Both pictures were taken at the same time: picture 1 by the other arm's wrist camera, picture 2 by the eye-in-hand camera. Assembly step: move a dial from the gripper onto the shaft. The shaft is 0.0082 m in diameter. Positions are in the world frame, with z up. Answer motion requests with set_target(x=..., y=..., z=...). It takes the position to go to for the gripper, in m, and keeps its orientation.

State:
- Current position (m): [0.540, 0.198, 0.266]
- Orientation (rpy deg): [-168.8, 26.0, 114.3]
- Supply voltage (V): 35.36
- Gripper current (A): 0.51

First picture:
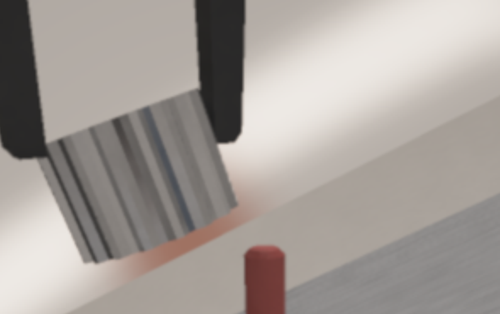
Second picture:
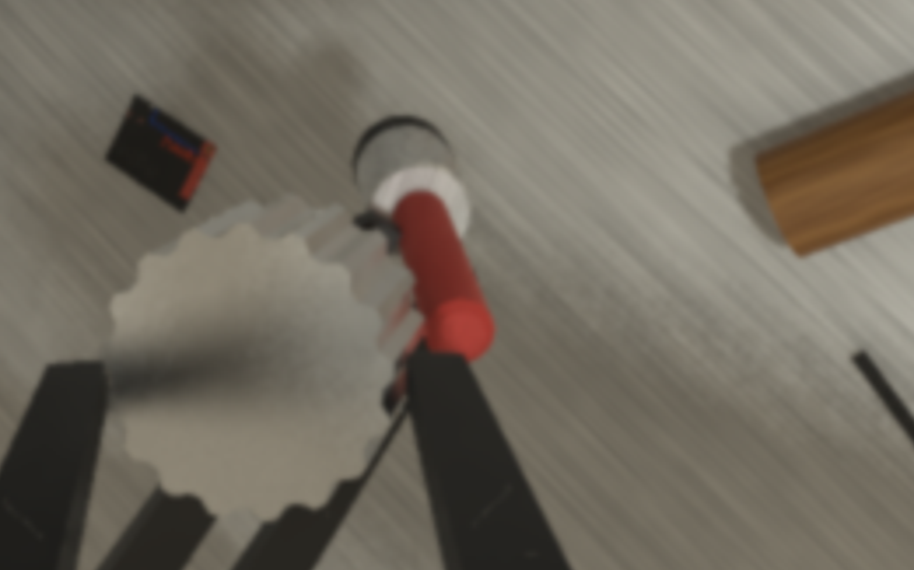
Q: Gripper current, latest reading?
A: 0.51 A

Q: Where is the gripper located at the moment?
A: [0.540, 0.198, 0.266]
